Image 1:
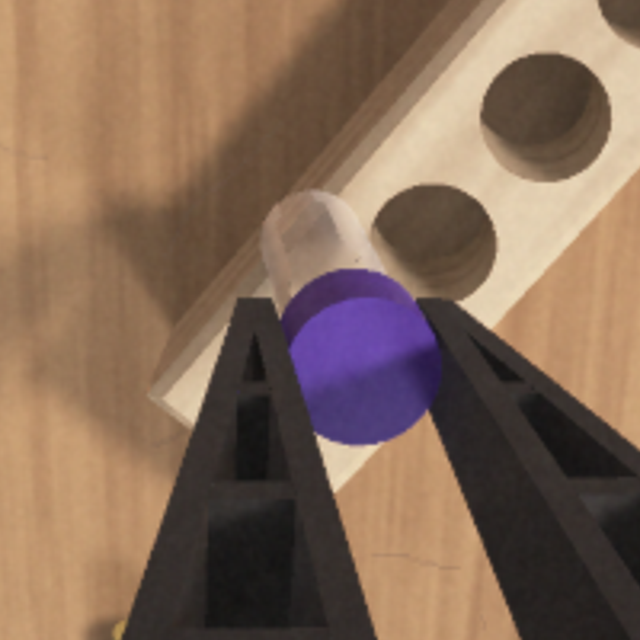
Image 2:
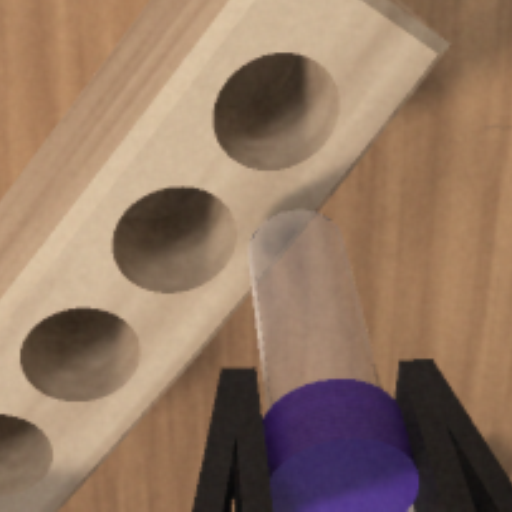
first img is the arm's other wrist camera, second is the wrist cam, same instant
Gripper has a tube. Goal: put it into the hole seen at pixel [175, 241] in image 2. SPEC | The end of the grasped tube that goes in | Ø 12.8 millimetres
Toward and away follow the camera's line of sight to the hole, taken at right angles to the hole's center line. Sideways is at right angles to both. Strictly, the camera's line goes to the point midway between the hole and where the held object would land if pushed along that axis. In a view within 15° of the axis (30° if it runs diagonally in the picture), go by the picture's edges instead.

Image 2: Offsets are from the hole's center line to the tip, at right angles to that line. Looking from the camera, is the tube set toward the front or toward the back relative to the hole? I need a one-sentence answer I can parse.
It is set toward the back.
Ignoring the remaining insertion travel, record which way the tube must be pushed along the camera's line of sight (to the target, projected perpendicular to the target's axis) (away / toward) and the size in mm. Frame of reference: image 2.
Toward, 6.4 mm
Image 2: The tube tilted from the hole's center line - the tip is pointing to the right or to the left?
Right
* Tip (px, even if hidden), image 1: (310, 237)
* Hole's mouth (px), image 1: (432, 246)
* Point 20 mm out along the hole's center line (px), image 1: (437, 299)
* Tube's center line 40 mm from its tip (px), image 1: (354, 350)
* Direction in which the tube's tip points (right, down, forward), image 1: [0.00, -0.36, 0.93]
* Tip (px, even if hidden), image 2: (295, 246)
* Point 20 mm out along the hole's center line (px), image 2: (204, 328)
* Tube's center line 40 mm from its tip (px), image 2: (334, 452)
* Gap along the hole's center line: 2.8 mm
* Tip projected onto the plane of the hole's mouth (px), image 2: (290, 236)
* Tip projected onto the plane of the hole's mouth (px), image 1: (311, 231)
